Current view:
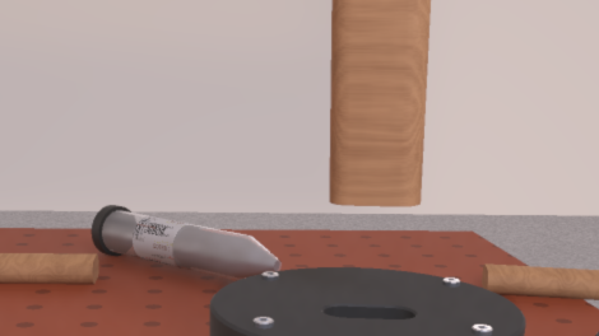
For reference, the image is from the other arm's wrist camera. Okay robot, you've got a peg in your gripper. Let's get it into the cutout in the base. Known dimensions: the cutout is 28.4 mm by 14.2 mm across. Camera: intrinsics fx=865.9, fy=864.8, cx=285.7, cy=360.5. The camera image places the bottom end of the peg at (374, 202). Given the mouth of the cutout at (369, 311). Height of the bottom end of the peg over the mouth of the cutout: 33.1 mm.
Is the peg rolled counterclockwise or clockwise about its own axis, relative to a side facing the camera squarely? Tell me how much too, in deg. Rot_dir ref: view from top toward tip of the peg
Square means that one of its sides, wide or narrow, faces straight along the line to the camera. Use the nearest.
3 deg clockwise

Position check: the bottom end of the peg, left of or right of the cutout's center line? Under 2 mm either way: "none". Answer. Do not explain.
none

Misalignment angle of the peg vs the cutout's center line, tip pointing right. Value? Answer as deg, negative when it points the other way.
2

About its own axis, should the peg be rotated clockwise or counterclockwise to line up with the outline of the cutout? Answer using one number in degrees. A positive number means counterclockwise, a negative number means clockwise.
8
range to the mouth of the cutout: 26.8 cm
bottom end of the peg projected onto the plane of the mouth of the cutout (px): (367, 309)
